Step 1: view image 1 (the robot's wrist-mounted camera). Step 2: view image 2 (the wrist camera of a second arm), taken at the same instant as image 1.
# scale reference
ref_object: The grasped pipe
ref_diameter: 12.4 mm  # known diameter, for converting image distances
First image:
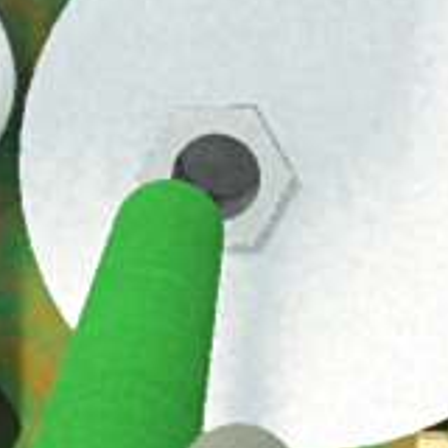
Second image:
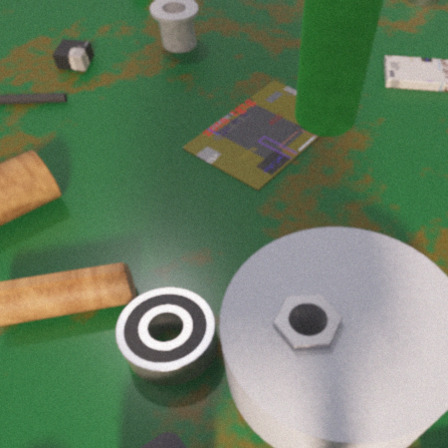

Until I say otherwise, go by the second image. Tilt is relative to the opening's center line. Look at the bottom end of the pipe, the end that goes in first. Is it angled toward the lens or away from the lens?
away
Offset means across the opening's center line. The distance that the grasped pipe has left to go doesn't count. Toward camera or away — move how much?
3 mm toward the camera.
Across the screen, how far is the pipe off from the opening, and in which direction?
4 mm to the left
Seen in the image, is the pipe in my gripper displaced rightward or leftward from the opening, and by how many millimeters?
Leftward, 4 mm
